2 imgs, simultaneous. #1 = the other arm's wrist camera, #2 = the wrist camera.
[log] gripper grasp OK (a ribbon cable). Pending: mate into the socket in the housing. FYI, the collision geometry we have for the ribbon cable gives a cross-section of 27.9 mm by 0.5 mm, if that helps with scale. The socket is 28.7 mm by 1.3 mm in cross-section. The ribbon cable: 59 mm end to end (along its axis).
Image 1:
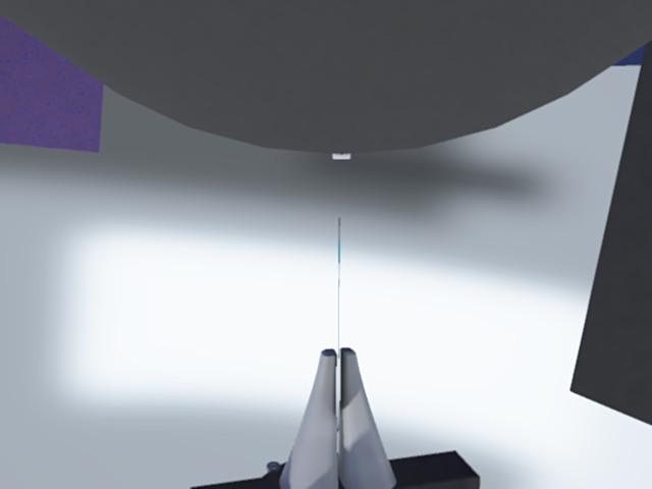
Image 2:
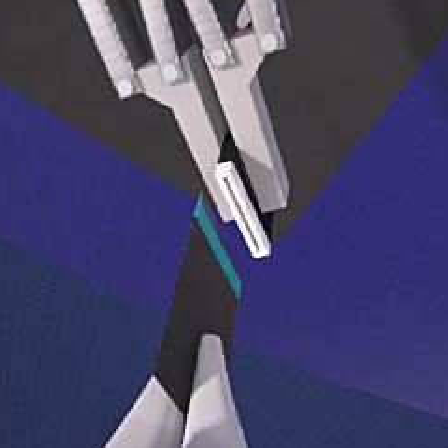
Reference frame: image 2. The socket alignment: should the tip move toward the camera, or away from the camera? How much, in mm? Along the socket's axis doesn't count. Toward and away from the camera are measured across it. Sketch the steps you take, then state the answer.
Image 2: tip at (222, 234), socket at (242, 216)
Image 1: tip at (339, 221), socket at (341, 158)
Let g be the gap along the axis, d the offset away from image 2's camera, and s the offset to the right in image 2
s ≈ -4.7 mm
In image 2 it looks 5.6 mm out along the axis: 0.61 g + 0.79 d + 0.02 s = 5.6
In image 1 it looks 18.3 mm out along the axis: 1.0 g = 18.3
Solving: g = 18.3 mm, d = -6.9 mm
Answer: Away, 6.9 mm

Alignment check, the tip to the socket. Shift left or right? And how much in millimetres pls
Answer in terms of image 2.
Right, 4.7 mm

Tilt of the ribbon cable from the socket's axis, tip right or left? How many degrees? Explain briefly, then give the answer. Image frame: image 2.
Tip at (222, 234)
50 mm back along its center line: (192, 384)
If it were straight, that would be at (195, 387)
The difference has a component of 2.7 px left
At about 4.91 px/mm, that's 2.7 / 4.91 = 0.5 mm
Its tail end leans asin(0.5 / 50) = 1° that way, so its tip points right
Answer: Right, 1 degree

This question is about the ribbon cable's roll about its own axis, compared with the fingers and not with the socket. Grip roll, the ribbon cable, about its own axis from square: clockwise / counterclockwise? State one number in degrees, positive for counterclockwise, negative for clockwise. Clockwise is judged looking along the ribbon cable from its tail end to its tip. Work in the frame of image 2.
16
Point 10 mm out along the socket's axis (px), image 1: (341, 191)
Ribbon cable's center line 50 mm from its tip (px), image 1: (338, 384)
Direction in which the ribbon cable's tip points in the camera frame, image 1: [0.00, -0.99, -0.14]
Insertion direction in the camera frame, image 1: [0.00, -0.99, -0.16]
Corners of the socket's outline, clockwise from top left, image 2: (222, 178), (226, 177), (261, 252), (257, 253)
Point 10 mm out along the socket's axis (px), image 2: (239, 238)
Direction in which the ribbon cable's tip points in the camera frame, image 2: [-0.06, -0.51, 0.86]
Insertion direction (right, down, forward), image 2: [-0.07, -0.52, 0.85]
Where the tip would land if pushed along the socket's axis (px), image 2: (230, 194)
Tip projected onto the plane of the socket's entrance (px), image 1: (339, 158)
